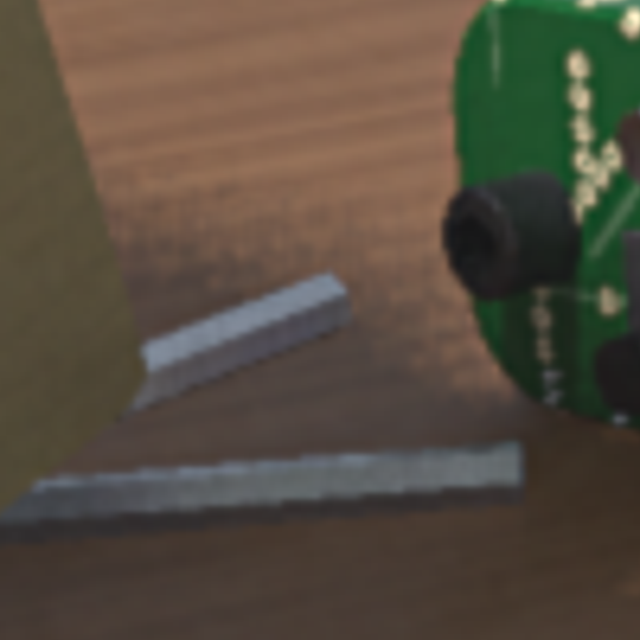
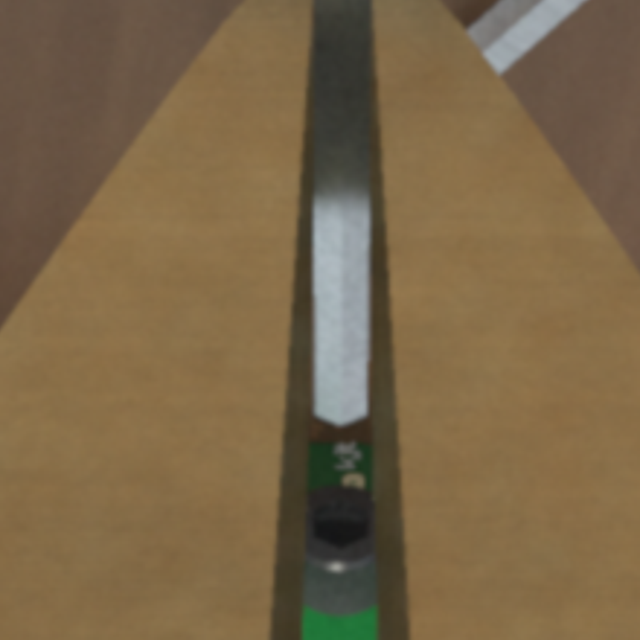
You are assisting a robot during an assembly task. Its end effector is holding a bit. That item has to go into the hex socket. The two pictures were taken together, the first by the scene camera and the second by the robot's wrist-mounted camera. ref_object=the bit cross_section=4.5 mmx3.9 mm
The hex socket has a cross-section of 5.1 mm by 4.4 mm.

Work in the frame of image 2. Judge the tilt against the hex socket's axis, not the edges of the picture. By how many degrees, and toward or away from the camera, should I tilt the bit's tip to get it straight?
6 degrees, away from the camera.
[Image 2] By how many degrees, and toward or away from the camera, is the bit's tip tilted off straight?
6 degrees, toward the camera.
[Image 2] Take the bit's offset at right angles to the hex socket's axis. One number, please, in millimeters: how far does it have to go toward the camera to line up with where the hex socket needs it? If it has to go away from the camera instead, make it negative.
+1.3 mm
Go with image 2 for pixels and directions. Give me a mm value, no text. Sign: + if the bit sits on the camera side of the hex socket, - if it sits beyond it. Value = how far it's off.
-1.3
